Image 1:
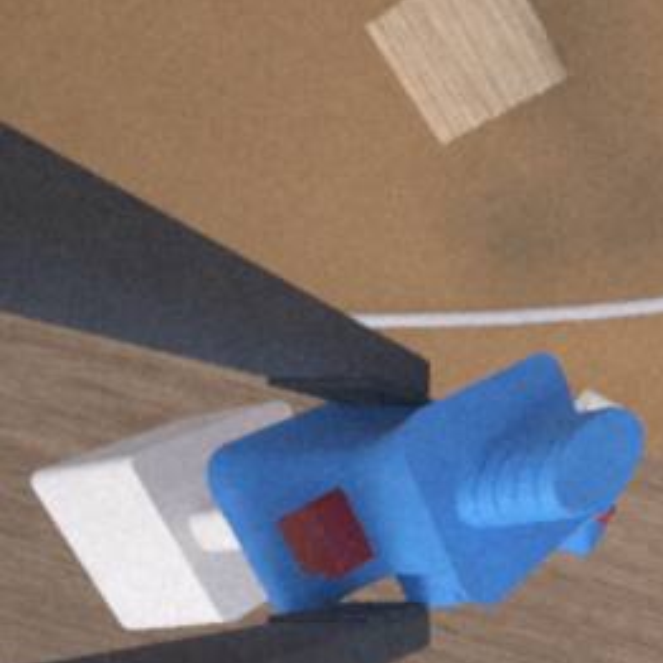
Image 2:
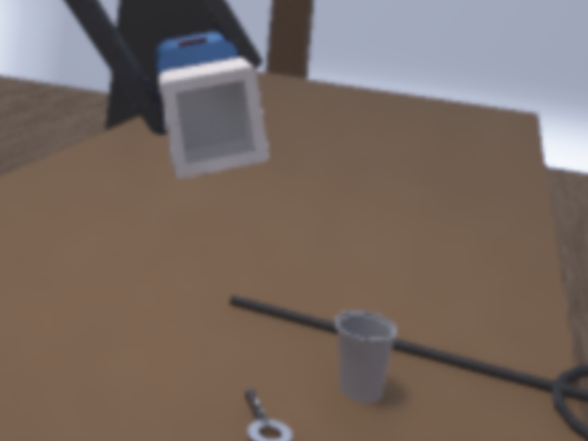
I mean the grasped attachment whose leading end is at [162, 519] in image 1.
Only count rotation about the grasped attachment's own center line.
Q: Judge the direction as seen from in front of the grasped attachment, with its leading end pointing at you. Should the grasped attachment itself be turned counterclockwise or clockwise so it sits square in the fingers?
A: counterclockwise

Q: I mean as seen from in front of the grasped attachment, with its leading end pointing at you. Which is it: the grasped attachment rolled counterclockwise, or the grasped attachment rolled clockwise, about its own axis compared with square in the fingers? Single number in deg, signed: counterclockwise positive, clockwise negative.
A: -26
